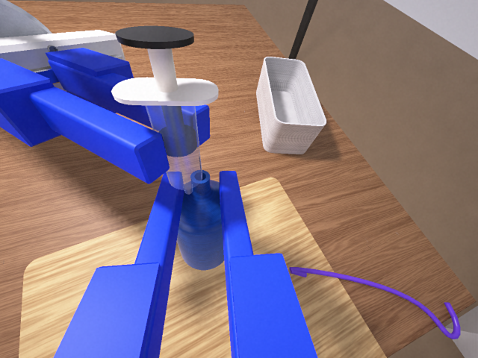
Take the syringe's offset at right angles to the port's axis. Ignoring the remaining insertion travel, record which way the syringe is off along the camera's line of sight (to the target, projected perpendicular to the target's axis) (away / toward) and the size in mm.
Toward, 14 mm

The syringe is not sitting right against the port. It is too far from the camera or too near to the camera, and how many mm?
Too near to the camera, by 14 mm.

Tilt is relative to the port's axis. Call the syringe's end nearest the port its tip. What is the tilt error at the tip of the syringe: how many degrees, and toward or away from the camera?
1.6° away from the camera

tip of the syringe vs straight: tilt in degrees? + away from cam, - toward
+1.6°

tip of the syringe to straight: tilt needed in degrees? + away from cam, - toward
-1.6°

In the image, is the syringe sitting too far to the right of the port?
No

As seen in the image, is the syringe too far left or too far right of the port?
Too far left
